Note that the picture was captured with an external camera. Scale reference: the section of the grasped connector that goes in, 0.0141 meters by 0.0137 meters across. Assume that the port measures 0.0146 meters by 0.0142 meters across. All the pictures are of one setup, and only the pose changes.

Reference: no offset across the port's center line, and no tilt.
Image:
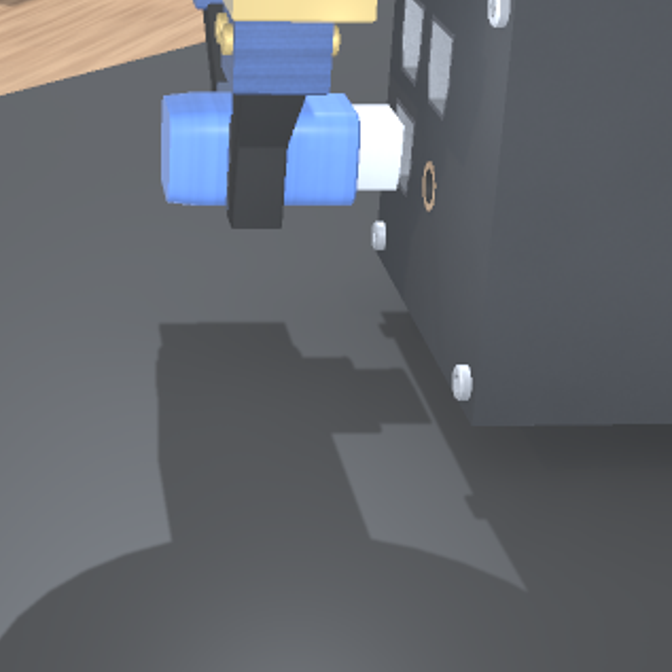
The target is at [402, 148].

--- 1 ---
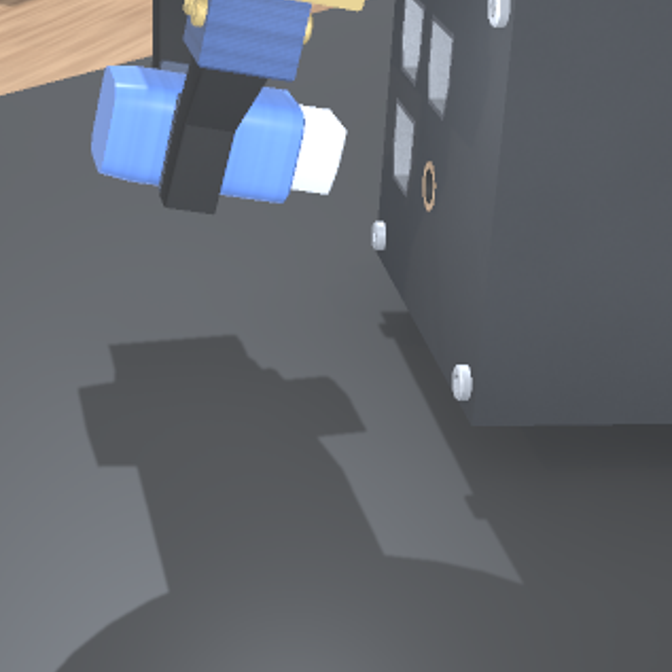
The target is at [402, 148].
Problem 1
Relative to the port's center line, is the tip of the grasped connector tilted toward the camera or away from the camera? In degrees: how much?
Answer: Away, 6.0 degrees

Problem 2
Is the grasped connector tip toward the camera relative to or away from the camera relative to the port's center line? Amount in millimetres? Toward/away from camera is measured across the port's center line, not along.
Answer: Toward, 2.7 mm

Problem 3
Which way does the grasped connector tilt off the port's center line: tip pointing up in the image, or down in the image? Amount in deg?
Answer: Down, 8.3 degrees
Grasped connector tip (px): [331, 153]

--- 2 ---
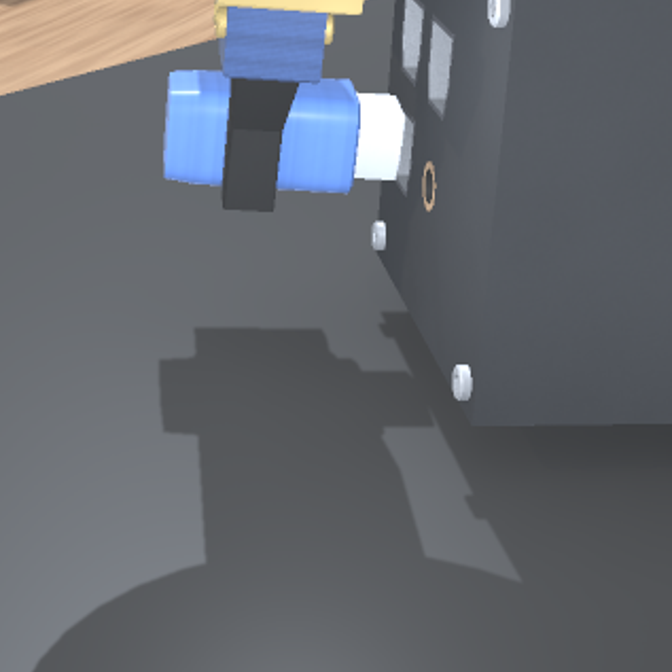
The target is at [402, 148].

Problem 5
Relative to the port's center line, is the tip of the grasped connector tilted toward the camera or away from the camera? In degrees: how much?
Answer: Toward, 3.1 degrees

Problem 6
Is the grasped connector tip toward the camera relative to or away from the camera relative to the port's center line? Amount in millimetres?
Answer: Toward, 0.5 mm

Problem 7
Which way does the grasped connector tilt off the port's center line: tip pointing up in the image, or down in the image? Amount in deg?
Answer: Down, 3.5 degrees
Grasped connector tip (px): [396, 139]

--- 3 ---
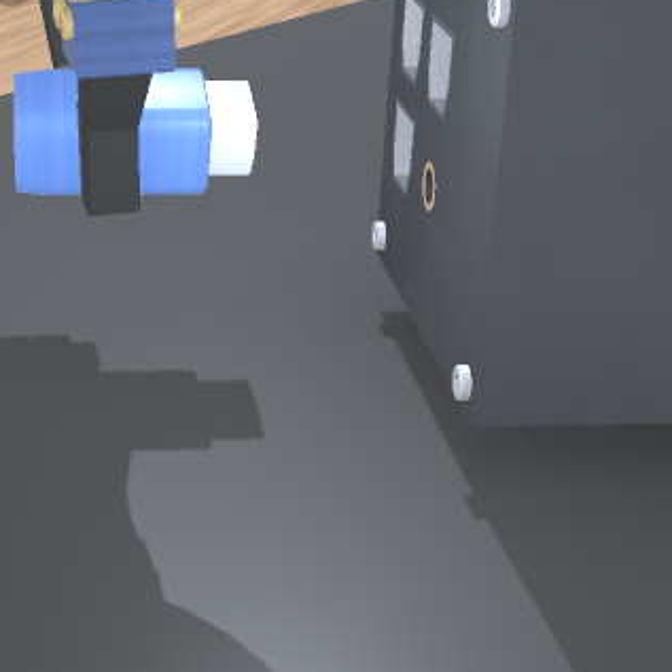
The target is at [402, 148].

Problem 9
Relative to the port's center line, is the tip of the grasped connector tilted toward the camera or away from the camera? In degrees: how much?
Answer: Away, 1.2 degrees

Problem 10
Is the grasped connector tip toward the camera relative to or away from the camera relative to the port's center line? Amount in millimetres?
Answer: Toward, 2.8 mm

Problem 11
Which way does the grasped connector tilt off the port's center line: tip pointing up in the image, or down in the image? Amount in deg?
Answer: Up, 0.6 degrees
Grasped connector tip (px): [250, 130]

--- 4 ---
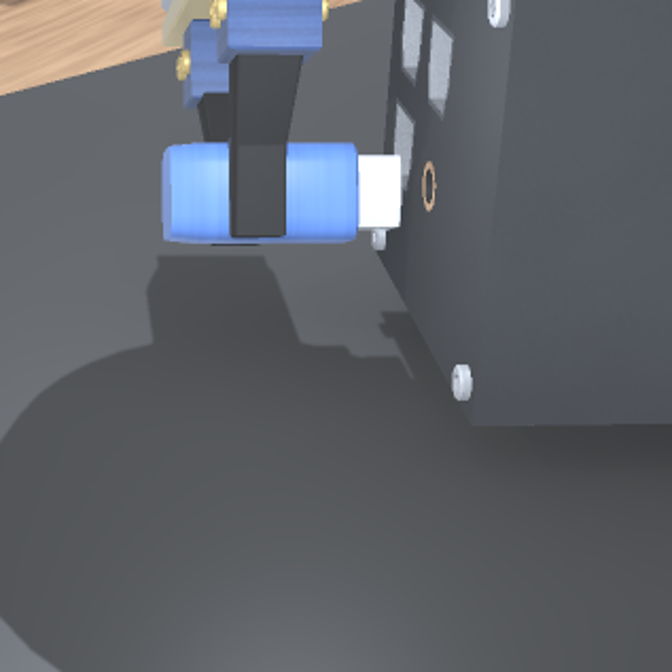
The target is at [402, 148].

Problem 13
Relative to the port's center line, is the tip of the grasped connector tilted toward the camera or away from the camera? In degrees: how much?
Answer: 0.0 degrees

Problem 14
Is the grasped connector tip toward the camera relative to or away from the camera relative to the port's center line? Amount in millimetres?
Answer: Away, 2.5 mm

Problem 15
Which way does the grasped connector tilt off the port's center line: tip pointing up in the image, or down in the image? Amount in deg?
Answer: 0.0 degrees
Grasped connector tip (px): [393, 194]

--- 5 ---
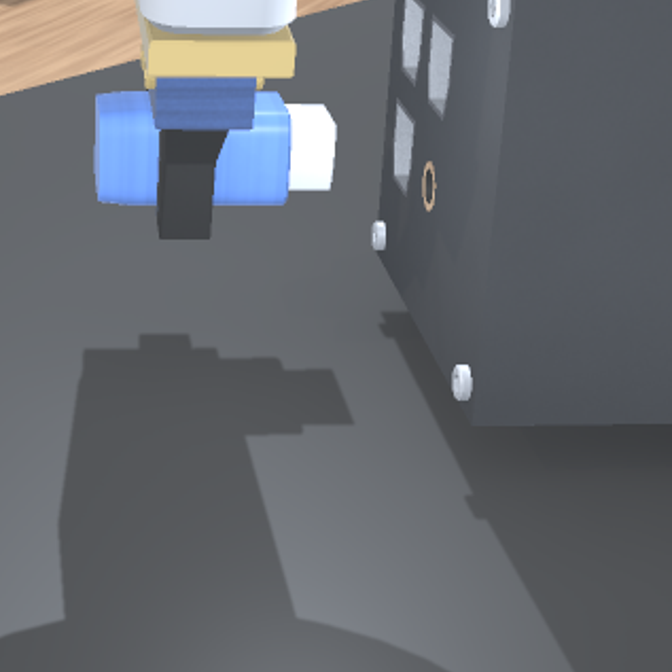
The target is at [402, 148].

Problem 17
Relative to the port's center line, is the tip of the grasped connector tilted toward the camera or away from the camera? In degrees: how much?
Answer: 0.0 degrees

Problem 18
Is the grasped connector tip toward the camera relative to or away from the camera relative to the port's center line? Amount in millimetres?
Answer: 0.0 mm

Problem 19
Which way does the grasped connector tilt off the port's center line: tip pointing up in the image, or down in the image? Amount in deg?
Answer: Down, 0.1 degrees
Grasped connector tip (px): [328, 148]

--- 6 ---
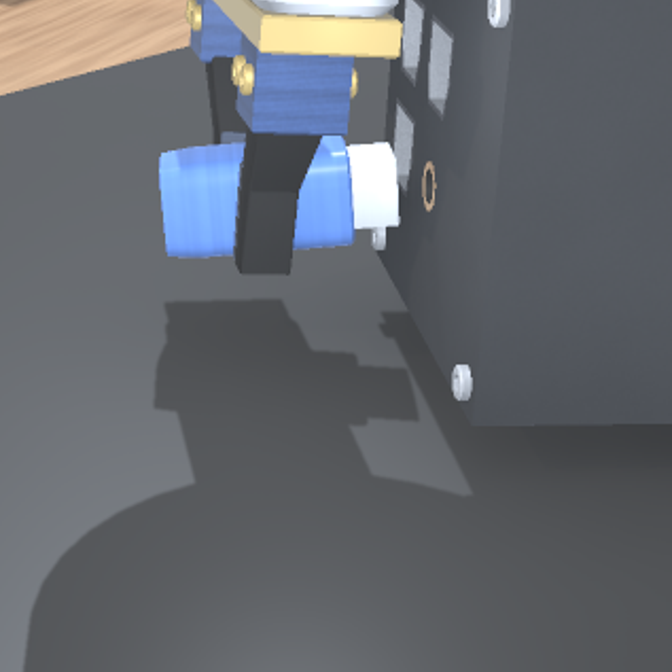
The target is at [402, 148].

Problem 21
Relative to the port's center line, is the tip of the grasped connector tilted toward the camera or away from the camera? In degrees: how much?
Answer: Toward, 7.4 degrees

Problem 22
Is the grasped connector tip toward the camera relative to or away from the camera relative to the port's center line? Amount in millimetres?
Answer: Toward, 2.1 mm

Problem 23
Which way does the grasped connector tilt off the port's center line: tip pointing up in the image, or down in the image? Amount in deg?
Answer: Up, 5.0 degrees
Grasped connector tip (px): [394, 184]

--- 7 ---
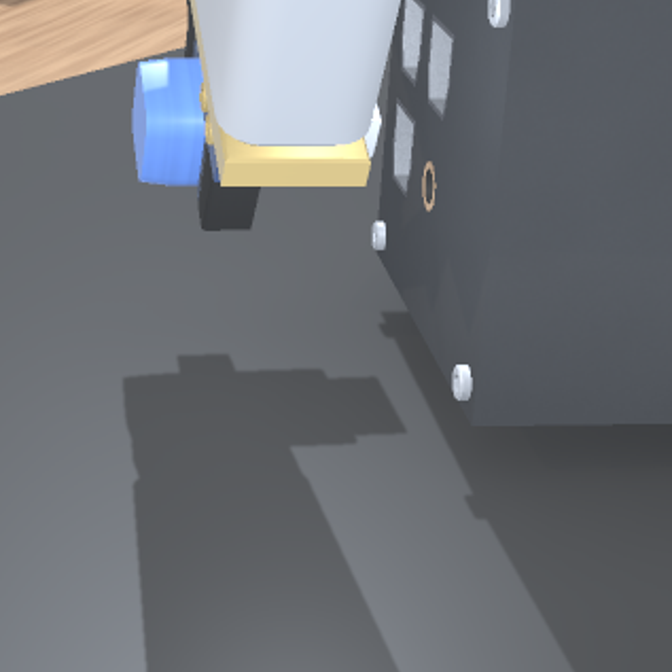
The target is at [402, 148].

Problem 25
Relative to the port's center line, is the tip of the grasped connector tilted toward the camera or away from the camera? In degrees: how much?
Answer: Away, 2.5 degrees

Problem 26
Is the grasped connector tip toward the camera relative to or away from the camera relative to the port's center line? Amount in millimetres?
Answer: Toward, 1.6 mm

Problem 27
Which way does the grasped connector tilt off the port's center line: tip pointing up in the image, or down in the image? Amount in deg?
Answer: Down, 0.1 degrees
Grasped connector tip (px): [369, 123]
